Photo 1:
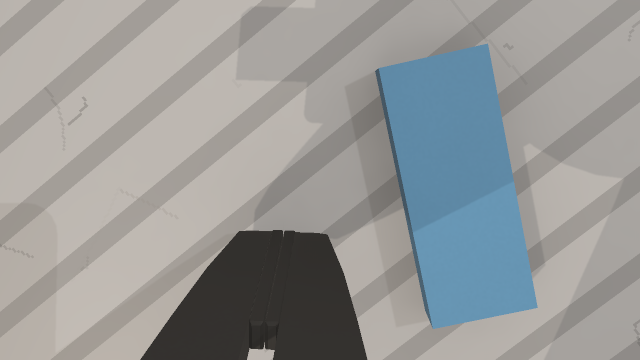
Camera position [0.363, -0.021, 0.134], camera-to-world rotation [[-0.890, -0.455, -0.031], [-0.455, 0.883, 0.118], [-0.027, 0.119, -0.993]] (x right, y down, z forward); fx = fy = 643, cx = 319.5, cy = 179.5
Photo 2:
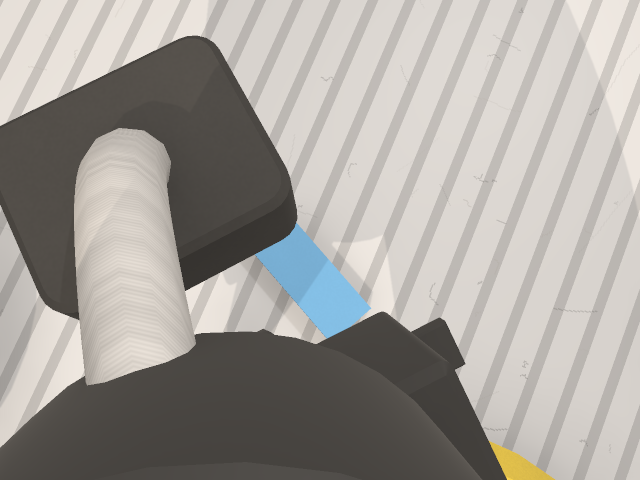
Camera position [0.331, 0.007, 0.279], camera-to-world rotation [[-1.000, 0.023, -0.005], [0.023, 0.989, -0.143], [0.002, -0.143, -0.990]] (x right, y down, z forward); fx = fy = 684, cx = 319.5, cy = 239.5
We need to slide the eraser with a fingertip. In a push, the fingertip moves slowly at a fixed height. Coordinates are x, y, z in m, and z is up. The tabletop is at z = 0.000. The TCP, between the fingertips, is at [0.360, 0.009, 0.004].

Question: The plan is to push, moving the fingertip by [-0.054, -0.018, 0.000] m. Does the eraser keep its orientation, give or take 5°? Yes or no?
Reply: No
